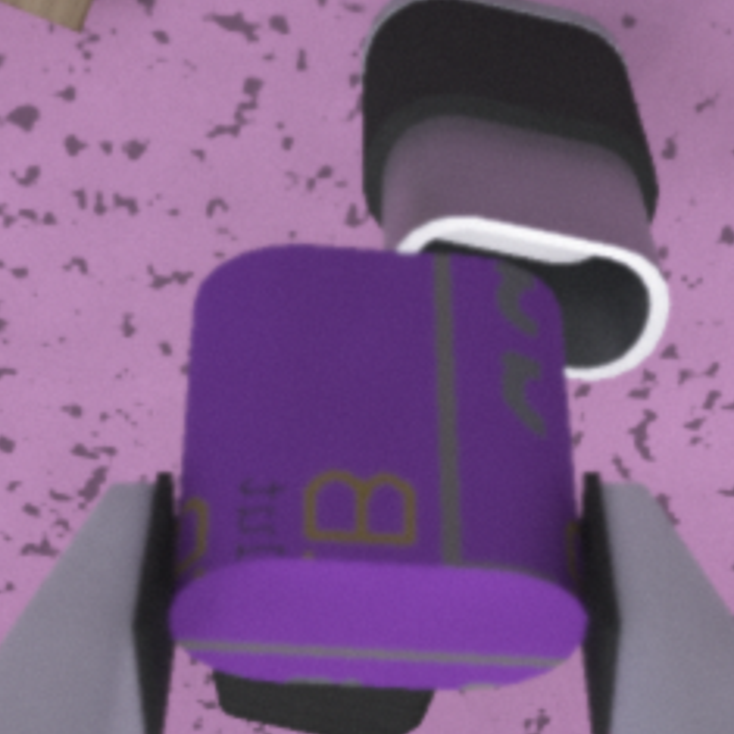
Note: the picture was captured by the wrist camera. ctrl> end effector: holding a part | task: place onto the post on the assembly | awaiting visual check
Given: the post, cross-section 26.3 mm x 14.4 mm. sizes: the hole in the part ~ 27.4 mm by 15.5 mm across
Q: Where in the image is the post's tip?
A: (526, 300)
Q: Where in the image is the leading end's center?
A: (377, 319)
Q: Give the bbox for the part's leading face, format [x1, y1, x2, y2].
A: [193, 242, 560, 389]
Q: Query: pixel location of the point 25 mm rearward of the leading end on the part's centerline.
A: (378, 581)
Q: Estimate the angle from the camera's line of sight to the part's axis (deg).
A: 52.2°
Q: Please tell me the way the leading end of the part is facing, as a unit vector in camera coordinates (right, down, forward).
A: [-0.01, -0.79, 0.62]
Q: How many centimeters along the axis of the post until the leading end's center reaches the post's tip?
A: 1.2 cm
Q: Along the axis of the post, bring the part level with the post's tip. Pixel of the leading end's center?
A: (376, 248)
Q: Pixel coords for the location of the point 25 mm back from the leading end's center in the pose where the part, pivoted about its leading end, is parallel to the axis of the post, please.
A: (378, 504)
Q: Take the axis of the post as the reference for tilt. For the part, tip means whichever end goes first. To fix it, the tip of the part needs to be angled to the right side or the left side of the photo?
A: It needs to be angled to the left side.
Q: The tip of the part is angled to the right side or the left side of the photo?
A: It is angled to the right side.
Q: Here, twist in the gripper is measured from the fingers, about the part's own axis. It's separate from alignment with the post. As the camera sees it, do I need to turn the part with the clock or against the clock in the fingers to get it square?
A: against
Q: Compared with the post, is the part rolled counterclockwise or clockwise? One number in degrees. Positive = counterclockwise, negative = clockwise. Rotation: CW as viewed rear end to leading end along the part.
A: 6.9
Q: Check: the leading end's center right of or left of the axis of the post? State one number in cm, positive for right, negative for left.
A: -1.3
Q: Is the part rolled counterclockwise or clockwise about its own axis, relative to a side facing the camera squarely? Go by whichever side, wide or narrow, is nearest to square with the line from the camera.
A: clockwise
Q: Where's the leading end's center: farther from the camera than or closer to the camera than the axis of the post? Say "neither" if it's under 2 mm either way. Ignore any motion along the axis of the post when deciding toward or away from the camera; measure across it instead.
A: closer
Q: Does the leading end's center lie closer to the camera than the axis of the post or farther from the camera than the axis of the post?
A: closer
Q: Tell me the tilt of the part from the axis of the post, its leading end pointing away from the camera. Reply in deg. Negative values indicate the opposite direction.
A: -19.8
